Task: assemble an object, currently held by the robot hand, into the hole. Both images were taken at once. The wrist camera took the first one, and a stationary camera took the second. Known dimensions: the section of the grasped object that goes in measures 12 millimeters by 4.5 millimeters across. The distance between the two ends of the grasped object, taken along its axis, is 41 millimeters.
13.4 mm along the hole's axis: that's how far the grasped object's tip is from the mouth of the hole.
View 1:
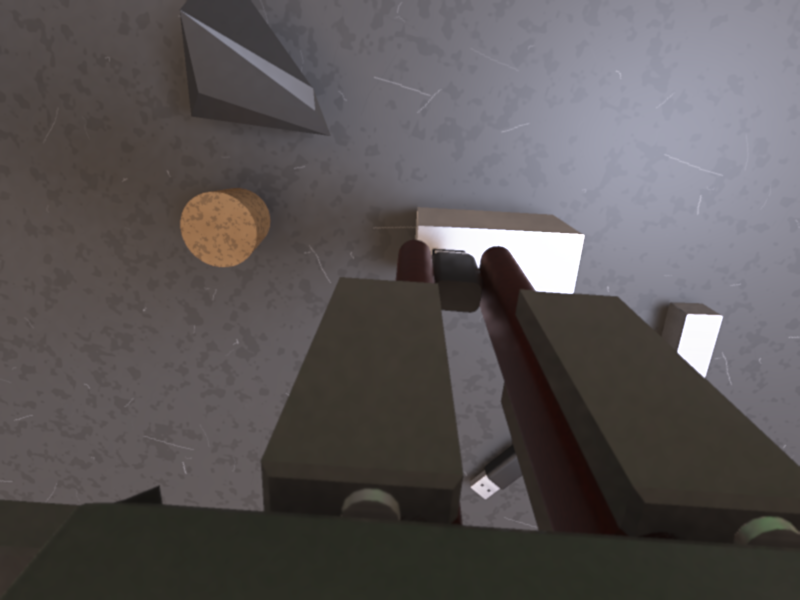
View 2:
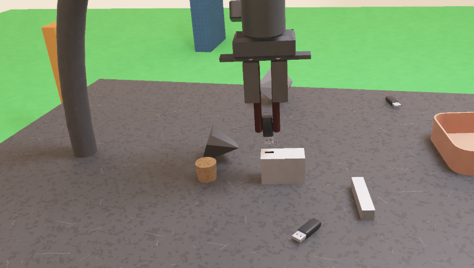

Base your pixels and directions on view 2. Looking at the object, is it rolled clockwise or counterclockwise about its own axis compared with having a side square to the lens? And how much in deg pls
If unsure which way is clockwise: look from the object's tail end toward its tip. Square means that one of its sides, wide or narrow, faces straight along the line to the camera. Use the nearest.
Unclear from this view: somewhere between 50 degrees clockwise and 5 degrees counterclockwise. I'd look again from closer, or from another side.
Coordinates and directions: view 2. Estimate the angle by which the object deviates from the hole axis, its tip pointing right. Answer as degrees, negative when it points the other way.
2
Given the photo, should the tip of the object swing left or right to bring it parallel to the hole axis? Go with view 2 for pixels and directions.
Left
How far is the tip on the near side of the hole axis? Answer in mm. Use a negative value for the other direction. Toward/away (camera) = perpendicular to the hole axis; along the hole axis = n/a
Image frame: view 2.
-3
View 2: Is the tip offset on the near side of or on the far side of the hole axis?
Far side
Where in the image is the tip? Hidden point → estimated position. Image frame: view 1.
(451, 257)
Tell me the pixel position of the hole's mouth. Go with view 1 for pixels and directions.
(448, 255)
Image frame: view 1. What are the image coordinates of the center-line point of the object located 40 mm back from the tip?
(457, 295)
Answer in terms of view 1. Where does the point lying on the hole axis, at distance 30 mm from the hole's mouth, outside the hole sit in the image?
(454, 280)
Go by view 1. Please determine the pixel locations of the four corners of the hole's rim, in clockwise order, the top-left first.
(432, 248), (465, 250), (464, 263), (431, 261)
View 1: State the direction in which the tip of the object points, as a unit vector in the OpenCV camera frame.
[0.06, -0.34, 0.94]
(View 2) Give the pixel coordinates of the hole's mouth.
(269, 152)
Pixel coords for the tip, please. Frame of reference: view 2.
(268, 143)
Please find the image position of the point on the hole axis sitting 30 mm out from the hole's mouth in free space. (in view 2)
(268, 133)
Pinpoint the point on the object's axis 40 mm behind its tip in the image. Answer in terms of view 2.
(266, 117)
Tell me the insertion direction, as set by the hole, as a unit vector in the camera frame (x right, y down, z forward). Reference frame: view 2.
[0.06, 0.89, 0.45]
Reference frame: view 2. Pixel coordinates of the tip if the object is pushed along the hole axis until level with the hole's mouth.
(269, 151)
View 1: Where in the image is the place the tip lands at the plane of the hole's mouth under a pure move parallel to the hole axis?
(448, 248)
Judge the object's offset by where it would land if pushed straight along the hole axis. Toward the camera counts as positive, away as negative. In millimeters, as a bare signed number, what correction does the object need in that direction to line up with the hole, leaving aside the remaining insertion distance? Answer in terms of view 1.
-3
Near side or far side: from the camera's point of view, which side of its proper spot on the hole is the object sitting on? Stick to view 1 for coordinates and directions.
Near side
